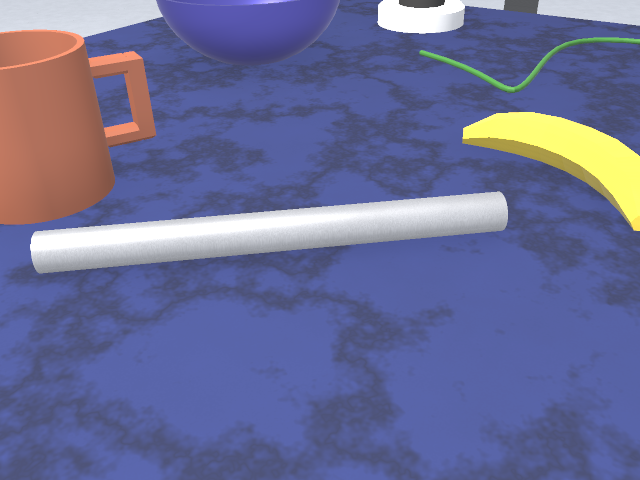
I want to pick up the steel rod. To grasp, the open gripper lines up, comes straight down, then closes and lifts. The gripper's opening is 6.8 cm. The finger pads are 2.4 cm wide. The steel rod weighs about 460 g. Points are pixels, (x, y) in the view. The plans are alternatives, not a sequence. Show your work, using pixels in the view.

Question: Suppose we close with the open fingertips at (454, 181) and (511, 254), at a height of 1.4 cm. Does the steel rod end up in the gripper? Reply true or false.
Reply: Way in: clear.
The fingers overlap it by 0.4 cm from their tips.
They meet a corner or a slope.
That's too steep for friction to hold.
Answer: false

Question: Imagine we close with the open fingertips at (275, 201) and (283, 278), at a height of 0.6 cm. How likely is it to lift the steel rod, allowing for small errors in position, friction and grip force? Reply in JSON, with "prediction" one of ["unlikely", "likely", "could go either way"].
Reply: Way in: clear.
The fingers overlap it by 1.3 cm from their tips.
Width at the pads: 1.8 cm
Once gripped, the pads press on it head-on.
Weight: about 460 g
Center of mass: (277, 231), 0.1 cm horizontally from the middle of where it's gripped
The pads can hold that.
Answer: {"prediction": "likely"}

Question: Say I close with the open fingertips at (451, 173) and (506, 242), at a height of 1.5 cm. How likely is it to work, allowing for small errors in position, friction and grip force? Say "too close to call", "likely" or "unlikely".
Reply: Way in: clear.
The fingers overlap it by 0.4 cm from their tips.
They meet a corner or a slope.
That's too steep for friction to hold.
Answer: unlikely

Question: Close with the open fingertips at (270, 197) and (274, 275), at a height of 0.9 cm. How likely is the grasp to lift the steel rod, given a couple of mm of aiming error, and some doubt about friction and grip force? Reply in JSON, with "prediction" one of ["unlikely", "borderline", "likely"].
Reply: Way in: clear.
The fingers overlap it by 0.9 cm from their tips.
Width at the pads: 1.9 cm
Once gripped, the pads press on it about 5° from head-on.
Weight: about 460 g
Center of mass: (277, 231), 0.3 cm horizontally from the middle of where it's gripped
The pads can hold that.
Answer: {"prediction": "likely"}

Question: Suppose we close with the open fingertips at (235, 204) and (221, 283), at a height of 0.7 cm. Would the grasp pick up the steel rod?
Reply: Way in: clear.
The fingers overlap it by 1.2 cm from their tips.
Width at the pads: 2.0 cm
Once gripped, the pads press on it head-on.
Weight: about 460 g
Center of mass: (277, 231), 2.3 cm horizontally from the middle of where it's gripped
The pads can hold that.
Answer: Yes
